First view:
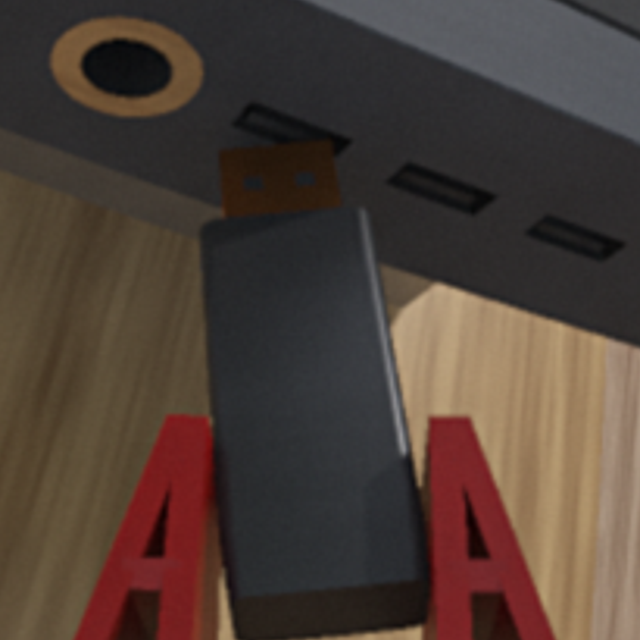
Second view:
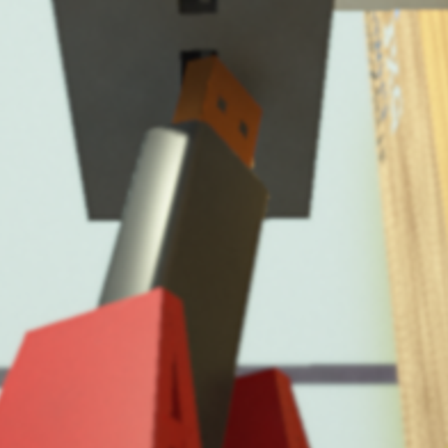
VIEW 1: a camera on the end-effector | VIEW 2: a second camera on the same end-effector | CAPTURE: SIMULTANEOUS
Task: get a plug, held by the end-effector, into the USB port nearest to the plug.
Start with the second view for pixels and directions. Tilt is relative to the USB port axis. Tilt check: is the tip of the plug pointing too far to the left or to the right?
right

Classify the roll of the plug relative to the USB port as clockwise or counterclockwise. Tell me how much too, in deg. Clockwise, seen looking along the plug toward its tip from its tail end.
Counterclockwise, 32°

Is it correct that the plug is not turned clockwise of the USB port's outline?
Yes

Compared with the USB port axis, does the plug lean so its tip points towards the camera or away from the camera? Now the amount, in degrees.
Away, 1°

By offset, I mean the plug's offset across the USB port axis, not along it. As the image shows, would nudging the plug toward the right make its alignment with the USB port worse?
Yes

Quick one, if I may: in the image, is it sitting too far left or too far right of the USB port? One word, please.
right

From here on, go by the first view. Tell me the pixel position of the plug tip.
(275, 158)

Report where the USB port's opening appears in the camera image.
(292, 132)

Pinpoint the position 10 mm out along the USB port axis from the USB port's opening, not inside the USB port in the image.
(289, 212)

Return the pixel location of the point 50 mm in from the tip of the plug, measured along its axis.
(326, 575)

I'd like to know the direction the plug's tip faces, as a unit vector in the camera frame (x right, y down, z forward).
[-0.12, -0.61, 0.78]

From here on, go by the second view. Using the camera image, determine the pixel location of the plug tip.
(226, 85)

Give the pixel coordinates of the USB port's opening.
(199, 79)

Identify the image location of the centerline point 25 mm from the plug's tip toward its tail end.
(187, 253)

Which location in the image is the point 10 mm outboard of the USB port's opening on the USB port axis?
(200, 142)

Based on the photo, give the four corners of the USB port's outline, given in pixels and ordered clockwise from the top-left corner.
(179, 49), (218, 49), (218, 107), (181, 107)

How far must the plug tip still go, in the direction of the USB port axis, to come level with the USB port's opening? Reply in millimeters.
1 mm

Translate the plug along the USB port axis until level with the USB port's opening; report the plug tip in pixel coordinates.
(225, 78)

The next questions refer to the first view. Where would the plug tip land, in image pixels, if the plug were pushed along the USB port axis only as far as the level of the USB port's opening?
(276, 149)

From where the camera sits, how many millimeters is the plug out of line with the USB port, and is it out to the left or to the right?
2 mm, to the left

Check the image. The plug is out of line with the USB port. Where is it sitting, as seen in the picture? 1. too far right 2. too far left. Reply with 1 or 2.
2
